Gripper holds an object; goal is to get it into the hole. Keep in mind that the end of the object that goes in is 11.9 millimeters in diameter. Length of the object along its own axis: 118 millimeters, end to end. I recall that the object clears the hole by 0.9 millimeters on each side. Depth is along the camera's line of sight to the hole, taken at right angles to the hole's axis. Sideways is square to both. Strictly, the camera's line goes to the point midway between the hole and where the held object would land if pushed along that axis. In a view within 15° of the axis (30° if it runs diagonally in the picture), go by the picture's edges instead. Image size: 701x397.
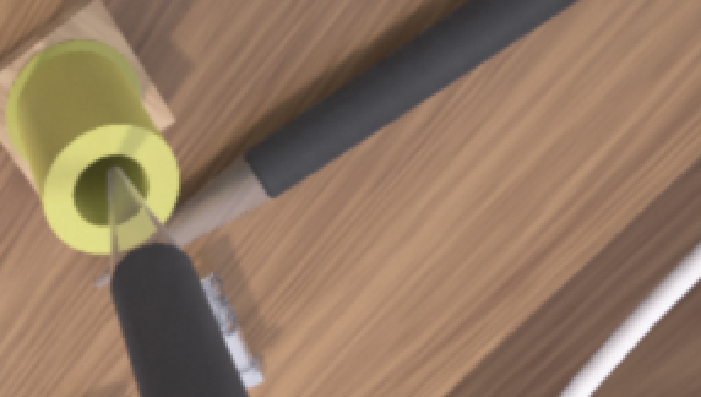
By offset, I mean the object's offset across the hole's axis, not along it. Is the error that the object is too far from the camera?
No

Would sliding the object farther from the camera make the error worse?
No

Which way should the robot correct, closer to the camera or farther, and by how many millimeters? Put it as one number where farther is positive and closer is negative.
+3 mm

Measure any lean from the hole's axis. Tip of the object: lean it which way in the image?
Left

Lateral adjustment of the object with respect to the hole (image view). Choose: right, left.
Left

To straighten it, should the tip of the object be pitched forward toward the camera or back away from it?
The tip should be pitched forward toward the camera.
